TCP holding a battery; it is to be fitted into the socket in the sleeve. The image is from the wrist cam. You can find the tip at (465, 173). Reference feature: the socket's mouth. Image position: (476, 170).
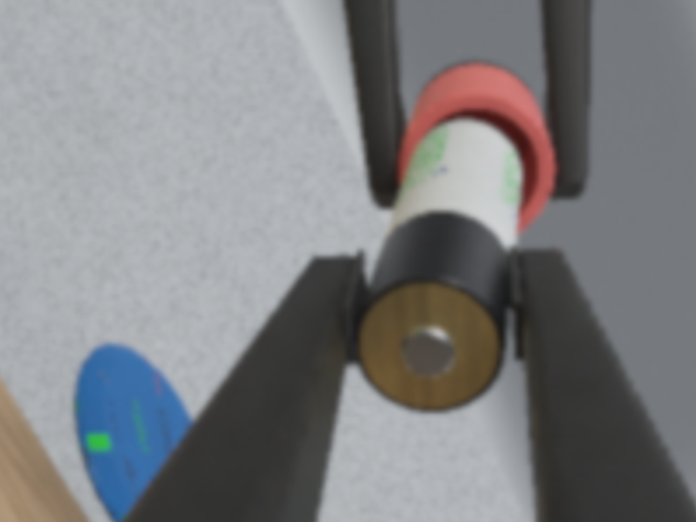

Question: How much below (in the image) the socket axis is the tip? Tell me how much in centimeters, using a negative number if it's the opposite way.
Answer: -0.08
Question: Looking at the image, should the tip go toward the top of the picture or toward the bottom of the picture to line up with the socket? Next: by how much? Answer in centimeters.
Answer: 0.08 cm down
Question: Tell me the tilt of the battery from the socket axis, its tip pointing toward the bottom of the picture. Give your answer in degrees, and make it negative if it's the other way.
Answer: -7
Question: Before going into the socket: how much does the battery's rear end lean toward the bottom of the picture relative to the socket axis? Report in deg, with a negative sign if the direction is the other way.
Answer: +7
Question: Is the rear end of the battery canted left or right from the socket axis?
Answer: Left
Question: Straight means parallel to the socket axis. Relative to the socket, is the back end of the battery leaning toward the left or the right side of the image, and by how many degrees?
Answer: Toward the left side, 4 degrees
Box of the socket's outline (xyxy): [414, 108, 539, 231]
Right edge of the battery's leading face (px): (520, 174)
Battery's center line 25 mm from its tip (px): (450, 246)
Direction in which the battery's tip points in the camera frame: [0.01, -0.43, 0.90]
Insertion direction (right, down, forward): [-0.05, -0.32, 0.95]
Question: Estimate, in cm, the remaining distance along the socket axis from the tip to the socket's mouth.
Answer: Can't tell exactly from nearly end-on: probably 0.00 to 1.60 cm. A look from the side would settle it.
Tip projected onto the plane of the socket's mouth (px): (466, 164)
